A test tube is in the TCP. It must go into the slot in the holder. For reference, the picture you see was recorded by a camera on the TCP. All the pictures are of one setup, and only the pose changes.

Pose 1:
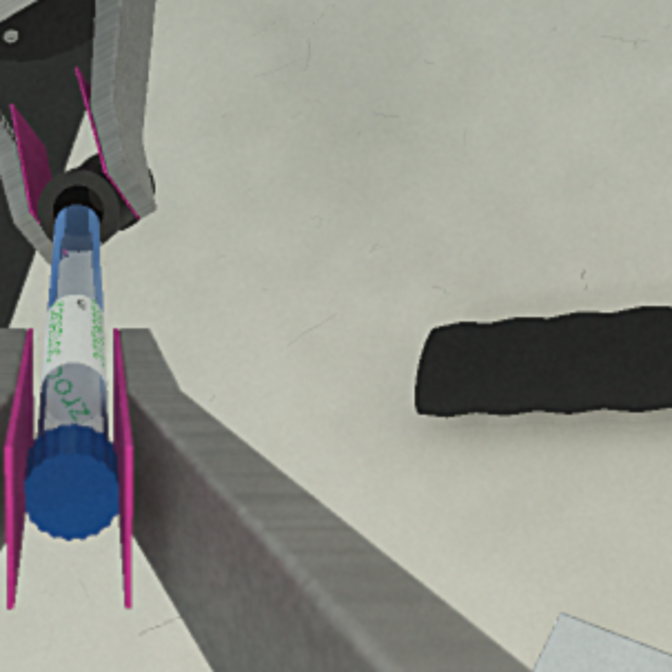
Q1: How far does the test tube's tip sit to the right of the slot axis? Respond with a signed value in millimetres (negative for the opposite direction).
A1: 2
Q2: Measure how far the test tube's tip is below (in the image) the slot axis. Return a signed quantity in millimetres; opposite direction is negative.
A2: 1
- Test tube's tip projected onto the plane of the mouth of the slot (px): [88, 217]
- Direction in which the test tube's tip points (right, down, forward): [-0.01, -0.30, 0.95]

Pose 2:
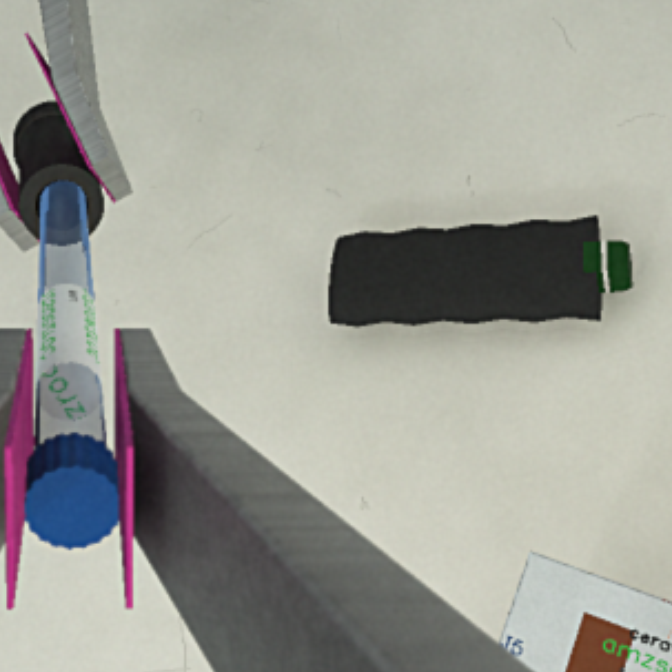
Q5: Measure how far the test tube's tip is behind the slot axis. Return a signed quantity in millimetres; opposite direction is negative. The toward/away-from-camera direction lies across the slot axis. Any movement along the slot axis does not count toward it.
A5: -4
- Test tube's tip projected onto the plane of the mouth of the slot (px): [61, 187]
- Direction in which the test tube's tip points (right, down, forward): [-0.04, -0.36, 0.93]

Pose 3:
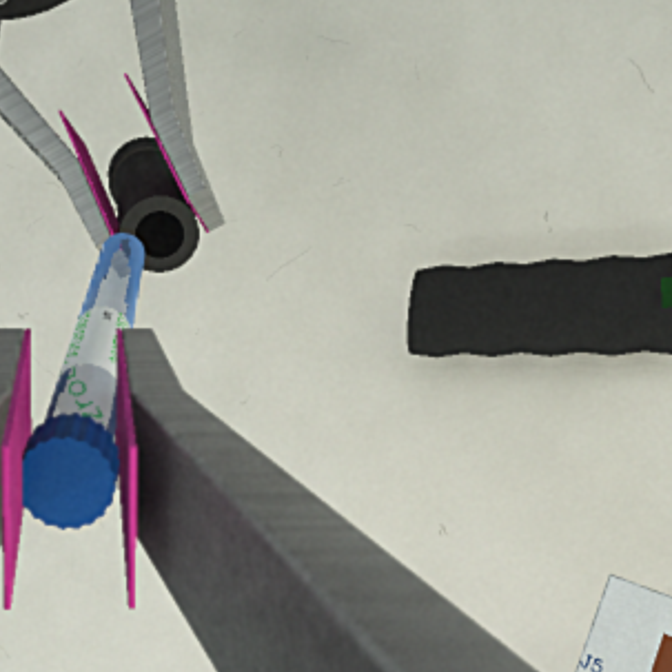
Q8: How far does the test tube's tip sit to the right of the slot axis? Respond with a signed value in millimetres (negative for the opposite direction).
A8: -9
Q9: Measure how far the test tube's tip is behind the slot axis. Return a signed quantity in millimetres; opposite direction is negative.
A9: -5
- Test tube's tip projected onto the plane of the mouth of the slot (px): [119, 222]
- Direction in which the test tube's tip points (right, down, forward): [0.09, -0.22, 0.97]

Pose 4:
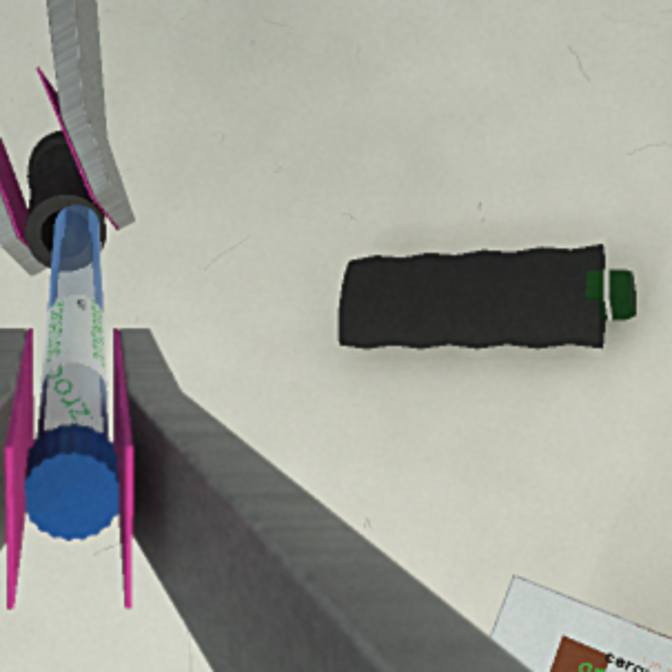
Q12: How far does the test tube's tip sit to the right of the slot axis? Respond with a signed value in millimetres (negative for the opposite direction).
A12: 2
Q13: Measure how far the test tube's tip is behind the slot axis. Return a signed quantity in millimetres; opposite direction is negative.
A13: -8
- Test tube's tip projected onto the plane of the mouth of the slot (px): [76, 199]
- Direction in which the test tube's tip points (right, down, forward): [-0.01, -0.30, 0.95]

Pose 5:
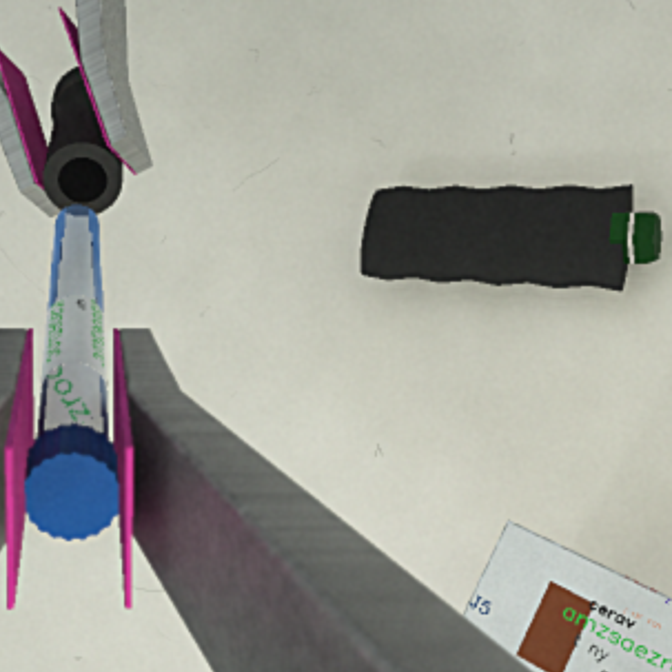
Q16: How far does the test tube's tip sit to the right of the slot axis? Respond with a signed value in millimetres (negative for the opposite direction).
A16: 0
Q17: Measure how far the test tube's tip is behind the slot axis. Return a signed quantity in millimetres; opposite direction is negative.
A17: -1
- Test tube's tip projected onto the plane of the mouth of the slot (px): [82, 176]
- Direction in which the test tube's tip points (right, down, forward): [-0.01, -0.30, 0.95]

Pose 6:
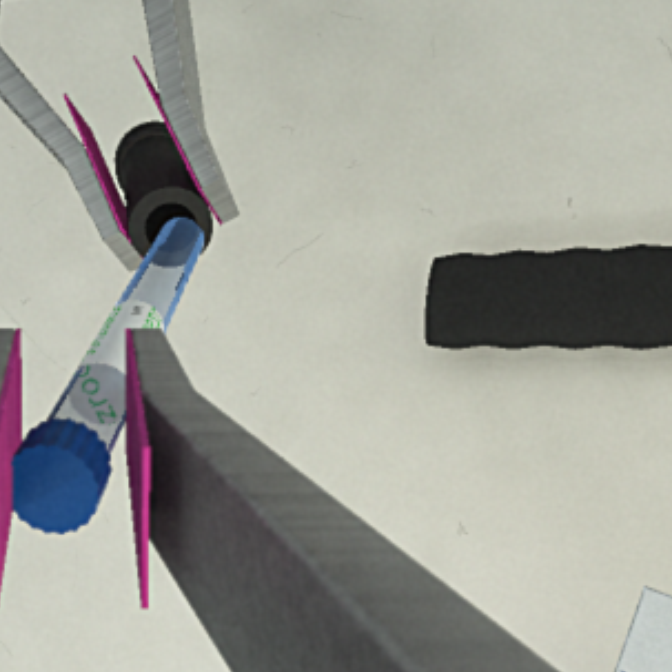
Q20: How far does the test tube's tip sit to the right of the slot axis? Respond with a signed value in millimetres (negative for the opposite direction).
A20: 2
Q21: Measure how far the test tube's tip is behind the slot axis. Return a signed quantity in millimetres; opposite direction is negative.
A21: -1
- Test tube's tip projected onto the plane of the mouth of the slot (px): [177, 220]
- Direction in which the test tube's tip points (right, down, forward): [0.23, -0.26, 0.94]
